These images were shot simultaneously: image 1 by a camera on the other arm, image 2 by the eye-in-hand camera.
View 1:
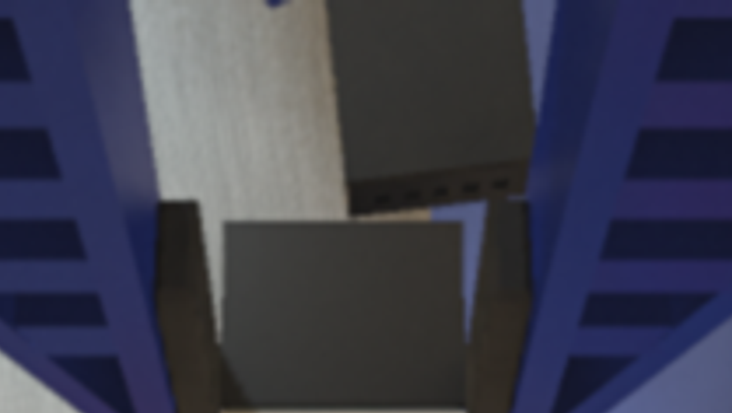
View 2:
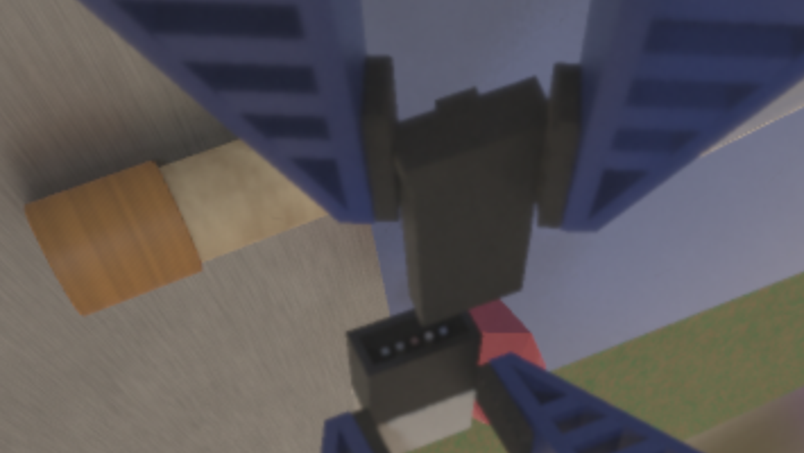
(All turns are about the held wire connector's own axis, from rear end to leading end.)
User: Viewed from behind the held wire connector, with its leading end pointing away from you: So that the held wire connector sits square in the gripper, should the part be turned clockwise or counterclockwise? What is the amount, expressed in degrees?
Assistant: 24 deg clockwise
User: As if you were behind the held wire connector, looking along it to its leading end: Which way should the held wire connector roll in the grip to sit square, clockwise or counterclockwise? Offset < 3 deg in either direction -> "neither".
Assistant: Clockwise
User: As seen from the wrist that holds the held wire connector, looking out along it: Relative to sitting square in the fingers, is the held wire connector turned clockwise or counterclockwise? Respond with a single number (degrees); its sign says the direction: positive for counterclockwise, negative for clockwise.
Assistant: 24
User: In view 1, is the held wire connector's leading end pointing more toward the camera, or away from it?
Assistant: Toward
